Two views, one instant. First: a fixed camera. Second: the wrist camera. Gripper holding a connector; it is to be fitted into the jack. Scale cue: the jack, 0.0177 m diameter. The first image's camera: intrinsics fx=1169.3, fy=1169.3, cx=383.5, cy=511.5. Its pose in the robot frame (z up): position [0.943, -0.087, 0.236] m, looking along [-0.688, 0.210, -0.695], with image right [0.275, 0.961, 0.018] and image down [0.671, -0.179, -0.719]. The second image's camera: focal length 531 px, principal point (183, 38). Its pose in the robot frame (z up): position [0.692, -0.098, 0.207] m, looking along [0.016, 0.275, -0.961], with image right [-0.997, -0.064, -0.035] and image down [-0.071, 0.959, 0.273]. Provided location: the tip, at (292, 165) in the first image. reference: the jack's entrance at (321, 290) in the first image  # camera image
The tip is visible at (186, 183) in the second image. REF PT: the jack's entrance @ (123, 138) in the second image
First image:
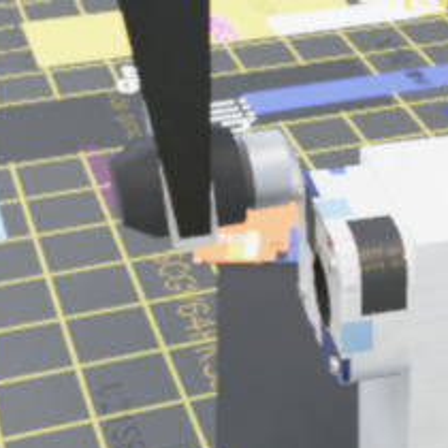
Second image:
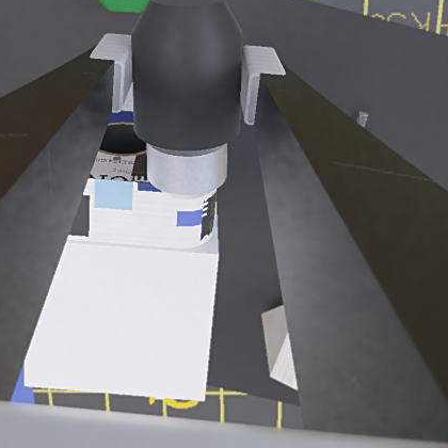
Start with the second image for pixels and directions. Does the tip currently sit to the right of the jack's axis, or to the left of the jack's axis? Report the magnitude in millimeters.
15.9 mm right
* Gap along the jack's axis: 2.3 mm
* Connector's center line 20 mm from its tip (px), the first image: (209, 178)

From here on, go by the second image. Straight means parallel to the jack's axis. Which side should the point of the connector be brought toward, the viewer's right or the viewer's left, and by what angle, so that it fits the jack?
The viewer's left, 4°
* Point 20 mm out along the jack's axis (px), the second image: (126, 67)
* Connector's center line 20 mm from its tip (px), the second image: (187, 99)
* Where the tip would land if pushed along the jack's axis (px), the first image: (302, 164)
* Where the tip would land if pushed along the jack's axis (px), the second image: (186, 192)

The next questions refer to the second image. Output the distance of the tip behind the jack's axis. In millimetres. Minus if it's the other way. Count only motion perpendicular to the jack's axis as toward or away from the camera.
-25.1

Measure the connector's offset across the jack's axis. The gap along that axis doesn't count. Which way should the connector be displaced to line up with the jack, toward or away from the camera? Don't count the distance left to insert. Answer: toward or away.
away
